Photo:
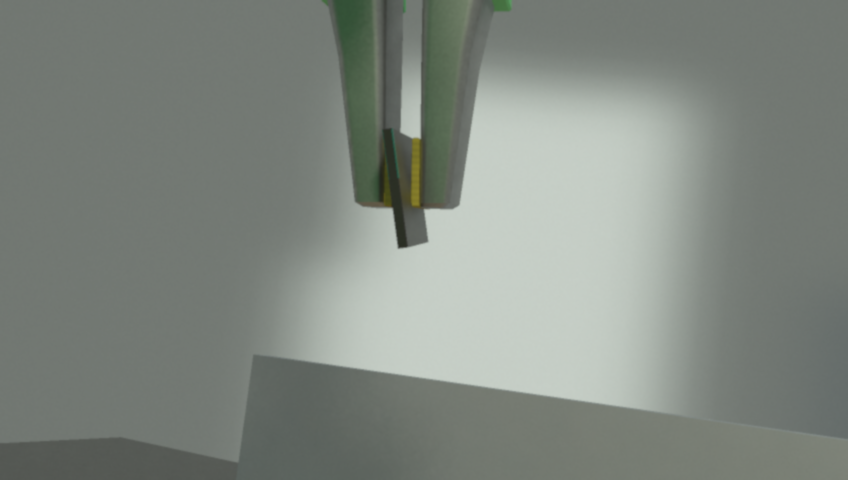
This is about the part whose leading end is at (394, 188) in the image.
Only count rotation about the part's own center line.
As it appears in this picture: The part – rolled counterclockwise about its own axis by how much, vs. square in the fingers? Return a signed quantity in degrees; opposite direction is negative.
+8
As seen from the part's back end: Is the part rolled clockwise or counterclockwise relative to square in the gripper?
clockwise
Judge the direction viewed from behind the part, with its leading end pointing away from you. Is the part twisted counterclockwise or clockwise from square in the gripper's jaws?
clockwise
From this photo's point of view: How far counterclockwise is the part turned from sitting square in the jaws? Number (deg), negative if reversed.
+8
